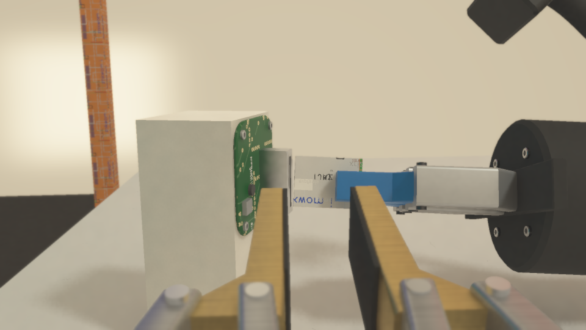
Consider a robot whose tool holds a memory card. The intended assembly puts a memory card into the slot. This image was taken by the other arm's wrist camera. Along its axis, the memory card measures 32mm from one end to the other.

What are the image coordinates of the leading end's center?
(294, 181)
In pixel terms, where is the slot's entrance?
(290, 181)
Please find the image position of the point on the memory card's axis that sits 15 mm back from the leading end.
(325, 182)
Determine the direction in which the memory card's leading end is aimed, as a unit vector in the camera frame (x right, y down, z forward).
[-1.00, -0.04, -0.01]
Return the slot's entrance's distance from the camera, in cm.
25.1 cm
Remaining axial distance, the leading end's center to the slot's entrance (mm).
1.3 mm
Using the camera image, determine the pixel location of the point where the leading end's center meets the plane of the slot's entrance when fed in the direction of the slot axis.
(291, 180)
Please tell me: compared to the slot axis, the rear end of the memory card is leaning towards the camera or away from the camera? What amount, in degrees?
away, 15°
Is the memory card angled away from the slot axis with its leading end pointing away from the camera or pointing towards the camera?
towards
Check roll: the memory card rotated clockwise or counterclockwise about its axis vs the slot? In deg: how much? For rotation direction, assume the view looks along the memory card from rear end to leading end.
clockwise, 19°
